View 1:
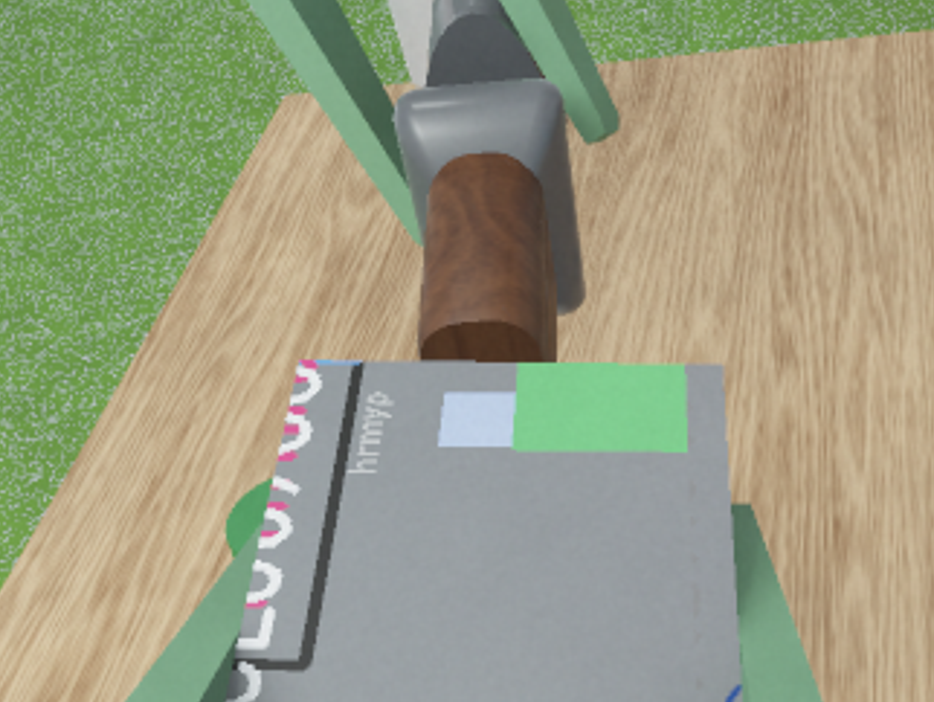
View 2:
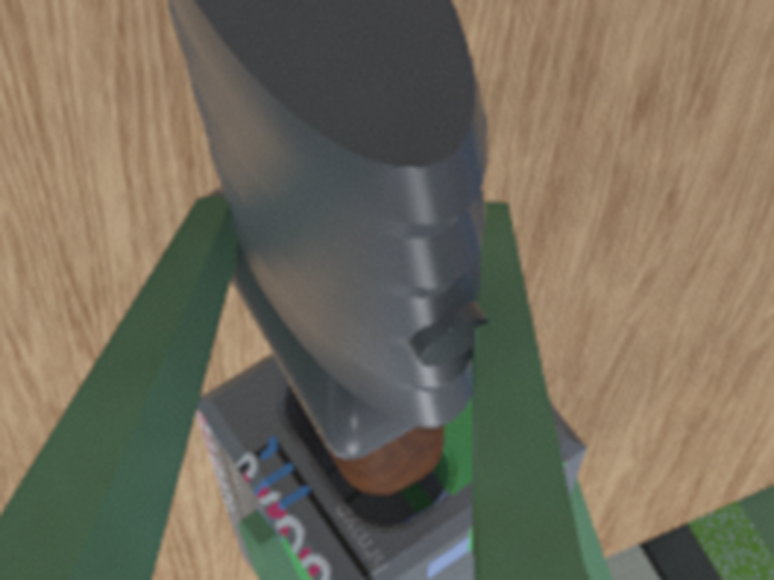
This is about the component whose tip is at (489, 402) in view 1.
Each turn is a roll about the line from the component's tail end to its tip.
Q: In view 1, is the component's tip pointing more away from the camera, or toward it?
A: Toward
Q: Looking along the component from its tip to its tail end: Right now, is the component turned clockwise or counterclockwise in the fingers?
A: Clockwise
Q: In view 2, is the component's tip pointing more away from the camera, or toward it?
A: Away
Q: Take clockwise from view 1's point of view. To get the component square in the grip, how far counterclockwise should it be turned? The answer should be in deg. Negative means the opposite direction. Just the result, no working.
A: 32
